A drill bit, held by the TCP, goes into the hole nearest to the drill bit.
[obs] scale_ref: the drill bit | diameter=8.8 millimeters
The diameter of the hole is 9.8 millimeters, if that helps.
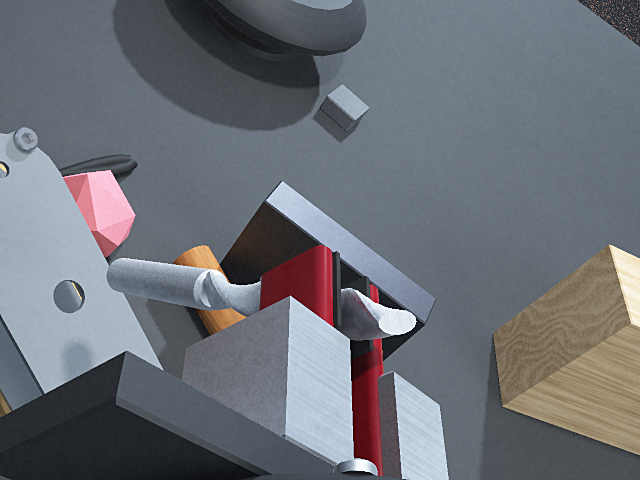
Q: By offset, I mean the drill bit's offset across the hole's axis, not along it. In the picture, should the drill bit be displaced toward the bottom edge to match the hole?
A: Yes
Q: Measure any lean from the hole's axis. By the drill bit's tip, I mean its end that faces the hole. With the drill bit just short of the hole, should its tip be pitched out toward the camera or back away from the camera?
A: Out toward the camera
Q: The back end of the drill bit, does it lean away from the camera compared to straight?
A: No
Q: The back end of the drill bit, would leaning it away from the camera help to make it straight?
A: Yes
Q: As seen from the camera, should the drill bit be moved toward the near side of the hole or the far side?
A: far
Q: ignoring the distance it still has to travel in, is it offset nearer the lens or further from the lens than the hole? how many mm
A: nearer the lens, 3.0 mm
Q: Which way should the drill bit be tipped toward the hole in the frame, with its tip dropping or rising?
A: dropping
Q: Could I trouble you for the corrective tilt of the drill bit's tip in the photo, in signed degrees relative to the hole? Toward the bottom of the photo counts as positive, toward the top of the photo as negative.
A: +12°
